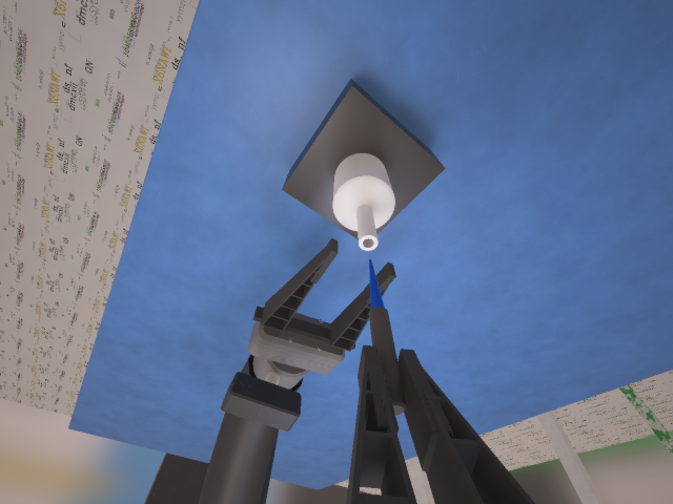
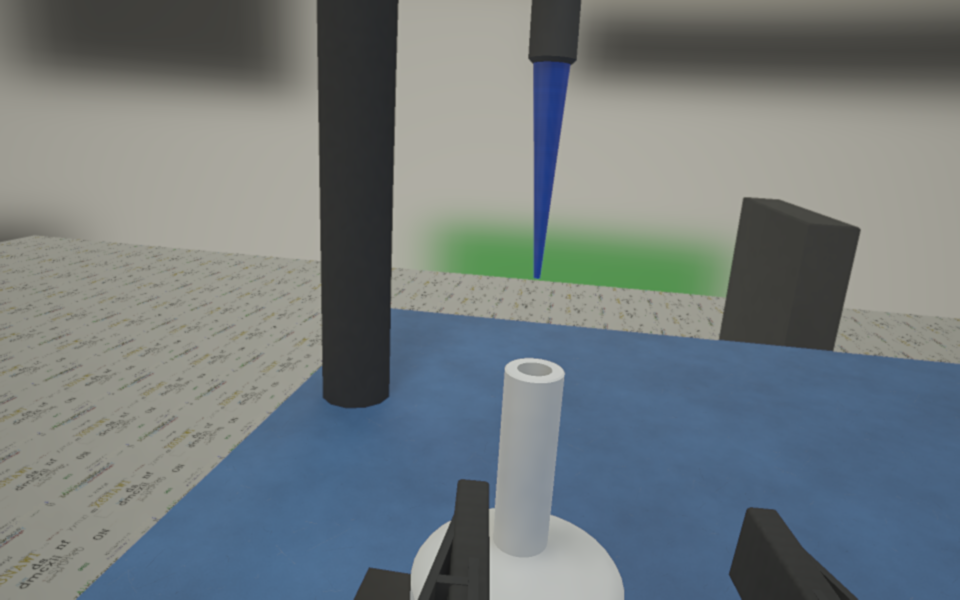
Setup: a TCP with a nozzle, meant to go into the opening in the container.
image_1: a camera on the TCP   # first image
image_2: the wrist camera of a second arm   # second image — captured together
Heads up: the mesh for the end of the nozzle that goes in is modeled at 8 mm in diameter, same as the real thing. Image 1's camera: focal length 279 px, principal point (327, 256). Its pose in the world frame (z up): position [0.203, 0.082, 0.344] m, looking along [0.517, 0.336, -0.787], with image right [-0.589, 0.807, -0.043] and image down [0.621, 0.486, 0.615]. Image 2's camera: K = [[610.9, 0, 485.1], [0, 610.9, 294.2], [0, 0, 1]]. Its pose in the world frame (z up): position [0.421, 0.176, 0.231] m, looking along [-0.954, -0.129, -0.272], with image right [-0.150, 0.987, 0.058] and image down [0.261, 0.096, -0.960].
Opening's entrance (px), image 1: (368, 243)
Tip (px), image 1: (370, 260)
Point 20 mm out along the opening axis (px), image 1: (370, 260)
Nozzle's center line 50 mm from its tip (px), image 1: (378, 317)
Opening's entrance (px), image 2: (534, 369)
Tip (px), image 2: (536, 278)
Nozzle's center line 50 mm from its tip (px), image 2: (553, 46)
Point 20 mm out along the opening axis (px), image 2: (541, 288)
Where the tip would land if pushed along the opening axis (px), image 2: (529, 366)
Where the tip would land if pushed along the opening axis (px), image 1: (367, 241)
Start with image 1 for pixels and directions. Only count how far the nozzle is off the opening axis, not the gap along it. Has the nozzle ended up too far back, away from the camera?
No
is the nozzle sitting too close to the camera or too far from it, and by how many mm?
too close to the camera, 1.7 mm
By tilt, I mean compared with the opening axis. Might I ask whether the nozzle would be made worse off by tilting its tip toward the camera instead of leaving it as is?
No
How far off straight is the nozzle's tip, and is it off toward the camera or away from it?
2.1°, away from the camera
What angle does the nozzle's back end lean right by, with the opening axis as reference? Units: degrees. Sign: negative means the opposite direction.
+1.0
